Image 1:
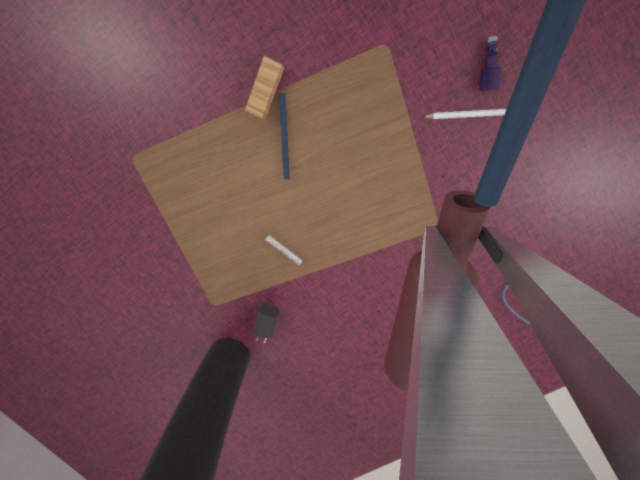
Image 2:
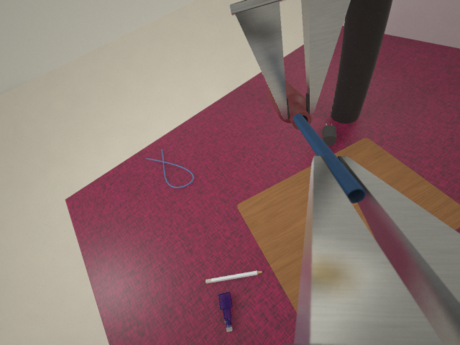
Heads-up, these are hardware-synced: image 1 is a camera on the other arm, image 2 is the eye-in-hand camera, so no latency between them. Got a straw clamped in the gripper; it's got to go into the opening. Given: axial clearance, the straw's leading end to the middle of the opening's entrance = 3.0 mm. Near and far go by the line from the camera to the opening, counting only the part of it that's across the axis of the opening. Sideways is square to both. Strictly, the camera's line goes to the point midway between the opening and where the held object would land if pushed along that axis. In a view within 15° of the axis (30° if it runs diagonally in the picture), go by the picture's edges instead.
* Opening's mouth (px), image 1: (467, 200)
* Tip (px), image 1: (485, 200)
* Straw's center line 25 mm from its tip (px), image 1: (512, 132)
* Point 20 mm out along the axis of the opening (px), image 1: (485, 151)
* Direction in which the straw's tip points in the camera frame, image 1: [0.00, 0.77, 0.63]
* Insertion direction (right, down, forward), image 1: [0.00, 0.78, 0.62]
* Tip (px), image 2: (297, 118)
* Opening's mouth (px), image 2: (302, 121)
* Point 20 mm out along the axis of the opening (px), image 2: (308, 129)
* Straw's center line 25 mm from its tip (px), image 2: (305, 128)
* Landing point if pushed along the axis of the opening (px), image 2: (297, 117)
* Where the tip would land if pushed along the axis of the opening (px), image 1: (482, 207)
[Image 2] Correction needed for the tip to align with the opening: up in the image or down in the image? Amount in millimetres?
3.5 mm down
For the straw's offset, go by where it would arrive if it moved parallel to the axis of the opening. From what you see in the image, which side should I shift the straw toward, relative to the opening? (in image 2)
The right
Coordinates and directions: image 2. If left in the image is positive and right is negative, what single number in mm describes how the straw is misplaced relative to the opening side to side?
+4.9 mm
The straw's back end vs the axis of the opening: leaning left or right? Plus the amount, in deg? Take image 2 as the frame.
0°
